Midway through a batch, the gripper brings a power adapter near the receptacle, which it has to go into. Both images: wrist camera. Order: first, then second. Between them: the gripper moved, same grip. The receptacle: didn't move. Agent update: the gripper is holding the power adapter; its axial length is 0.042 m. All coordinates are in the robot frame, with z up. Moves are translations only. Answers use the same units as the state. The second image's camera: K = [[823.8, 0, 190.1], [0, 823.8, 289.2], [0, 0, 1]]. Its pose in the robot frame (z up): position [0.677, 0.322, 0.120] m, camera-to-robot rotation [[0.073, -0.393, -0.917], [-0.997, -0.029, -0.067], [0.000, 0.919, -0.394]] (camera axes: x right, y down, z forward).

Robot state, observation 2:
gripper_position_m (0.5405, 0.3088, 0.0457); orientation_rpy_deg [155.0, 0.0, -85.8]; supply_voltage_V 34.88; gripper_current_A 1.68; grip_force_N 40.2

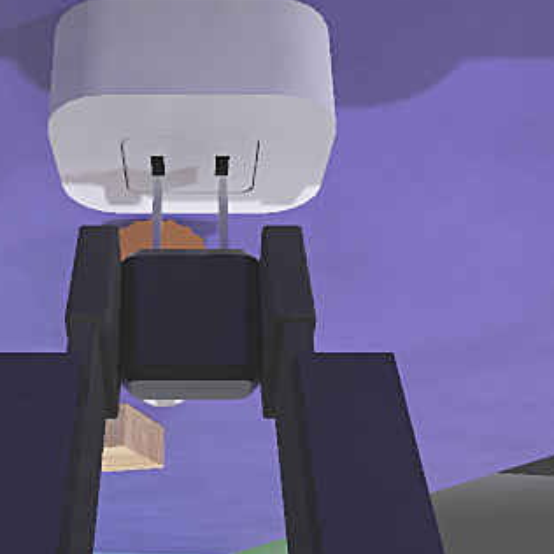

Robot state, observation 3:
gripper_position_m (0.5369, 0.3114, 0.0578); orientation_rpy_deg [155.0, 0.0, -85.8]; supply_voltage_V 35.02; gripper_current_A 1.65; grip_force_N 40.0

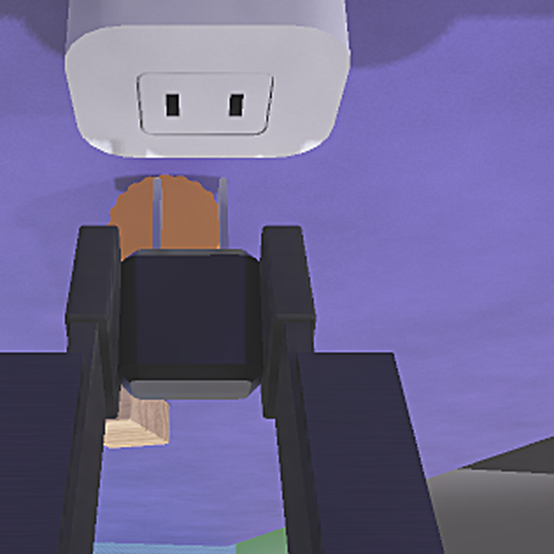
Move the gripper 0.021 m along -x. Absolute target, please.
(0.5159, 0.3114, 0.0578)

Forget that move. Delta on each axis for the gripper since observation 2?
(-0.0036, 0.0026, 0.0121)

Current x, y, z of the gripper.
(0.5369, 0.3114, 0.0578)
